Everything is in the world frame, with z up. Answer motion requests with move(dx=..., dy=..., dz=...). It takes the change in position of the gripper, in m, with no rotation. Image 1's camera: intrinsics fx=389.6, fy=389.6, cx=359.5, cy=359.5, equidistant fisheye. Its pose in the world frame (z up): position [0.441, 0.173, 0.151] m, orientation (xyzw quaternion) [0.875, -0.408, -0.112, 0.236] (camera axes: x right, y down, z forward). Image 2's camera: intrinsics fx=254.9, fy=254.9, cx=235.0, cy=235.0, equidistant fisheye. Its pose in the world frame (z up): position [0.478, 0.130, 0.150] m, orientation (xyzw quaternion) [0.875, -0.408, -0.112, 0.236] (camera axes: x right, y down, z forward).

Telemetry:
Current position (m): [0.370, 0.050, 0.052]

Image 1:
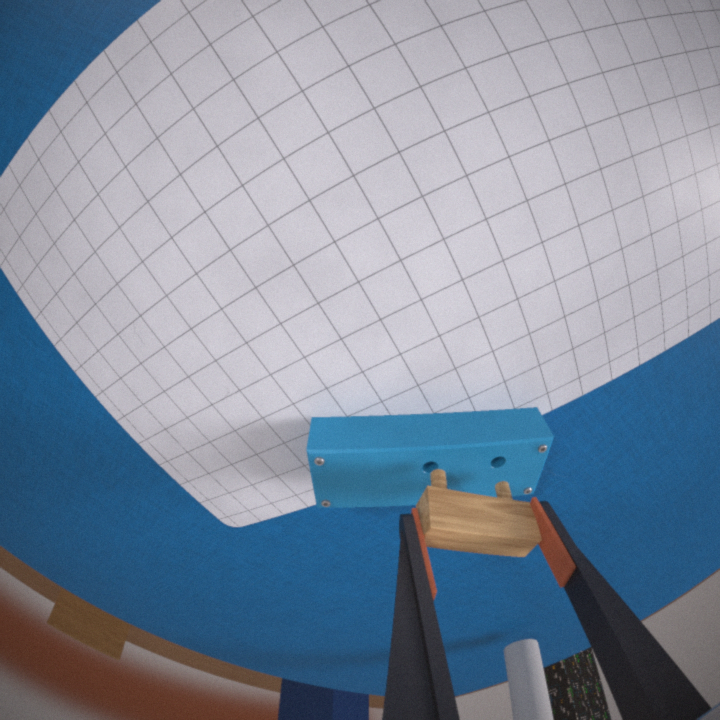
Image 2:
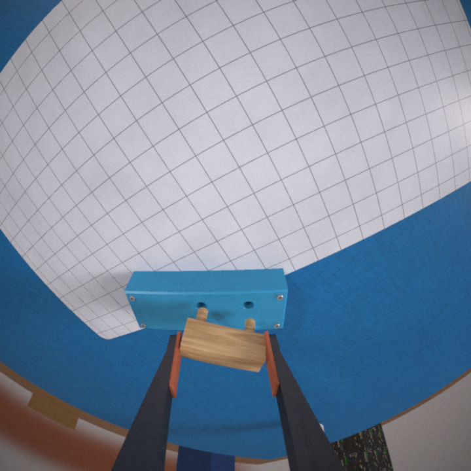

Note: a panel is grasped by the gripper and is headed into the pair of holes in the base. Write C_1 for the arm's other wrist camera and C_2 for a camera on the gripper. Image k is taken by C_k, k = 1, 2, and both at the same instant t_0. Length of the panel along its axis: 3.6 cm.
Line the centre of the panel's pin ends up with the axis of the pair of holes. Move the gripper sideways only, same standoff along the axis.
move(dx=0.000, dy=0.003, dz=0.000)
